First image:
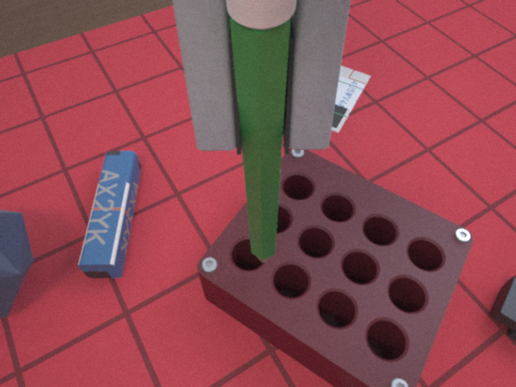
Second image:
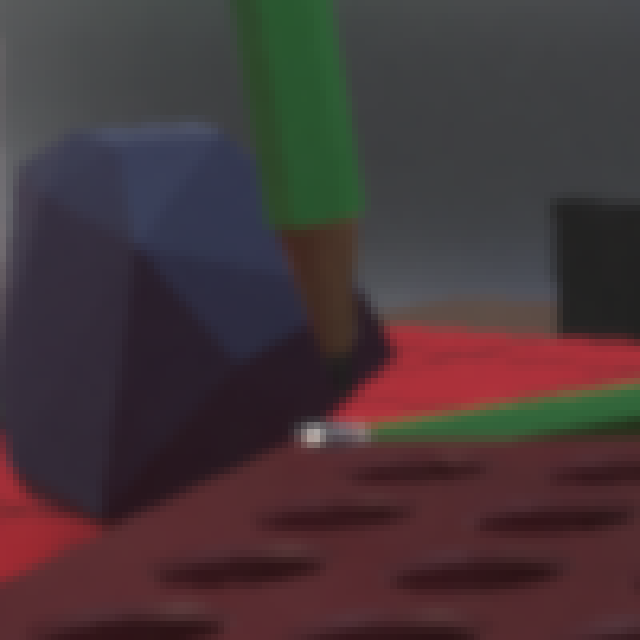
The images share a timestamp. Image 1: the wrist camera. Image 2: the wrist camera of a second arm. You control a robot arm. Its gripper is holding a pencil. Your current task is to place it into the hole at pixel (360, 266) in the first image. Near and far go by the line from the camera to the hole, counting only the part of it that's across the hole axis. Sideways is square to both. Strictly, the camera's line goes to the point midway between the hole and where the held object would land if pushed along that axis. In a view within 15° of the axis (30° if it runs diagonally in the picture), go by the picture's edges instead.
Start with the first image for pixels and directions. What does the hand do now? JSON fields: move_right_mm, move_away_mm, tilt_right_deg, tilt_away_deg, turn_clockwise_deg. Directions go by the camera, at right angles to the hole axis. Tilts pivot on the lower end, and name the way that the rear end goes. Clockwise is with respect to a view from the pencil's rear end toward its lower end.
{"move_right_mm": 39.8, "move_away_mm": 18.2, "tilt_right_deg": 0, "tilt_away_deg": 6, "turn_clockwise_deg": 0}
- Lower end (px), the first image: [263, 262]
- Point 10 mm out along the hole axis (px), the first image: [365, 257]
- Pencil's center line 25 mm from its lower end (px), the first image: [263, 241]
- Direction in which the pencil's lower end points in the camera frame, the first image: [0.02, 0.47, 0.88]
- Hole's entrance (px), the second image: [476, 568]
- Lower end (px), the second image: [345, 396]
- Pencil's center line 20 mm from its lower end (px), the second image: [314, 206]
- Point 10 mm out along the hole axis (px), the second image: [470, 456]
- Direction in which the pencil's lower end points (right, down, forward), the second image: [0.16, 0.99, 0.01]
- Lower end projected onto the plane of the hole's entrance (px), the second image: [350, 485]
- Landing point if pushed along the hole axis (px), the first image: [263, 271]

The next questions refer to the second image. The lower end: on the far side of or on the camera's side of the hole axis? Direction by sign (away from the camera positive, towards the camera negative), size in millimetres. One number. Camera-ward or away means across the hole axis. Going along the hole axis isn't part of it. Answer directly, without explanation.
42

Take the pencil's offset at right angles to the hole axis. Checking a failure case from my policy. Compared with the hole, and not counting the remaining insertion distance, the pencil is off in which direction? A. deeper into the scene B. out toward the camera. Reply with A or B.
A
